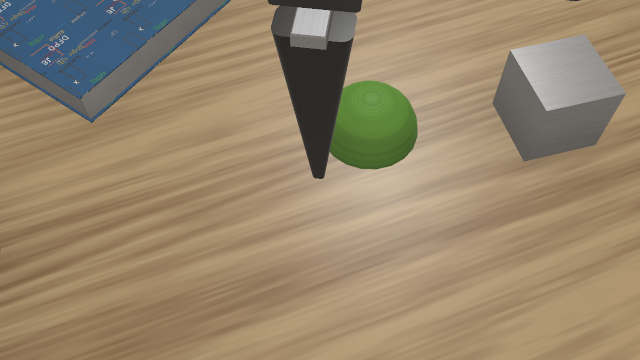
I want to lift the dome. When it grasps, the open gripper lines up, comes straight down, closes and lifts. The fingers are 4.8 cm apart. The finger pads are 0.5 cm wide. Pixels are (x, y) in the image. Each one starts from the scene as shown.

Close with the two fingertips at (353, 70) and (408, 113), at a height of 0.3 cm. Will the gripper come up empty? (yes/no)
yes

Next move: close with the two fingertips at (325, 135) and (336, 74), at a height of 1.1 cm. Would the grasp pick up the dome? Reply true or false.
false
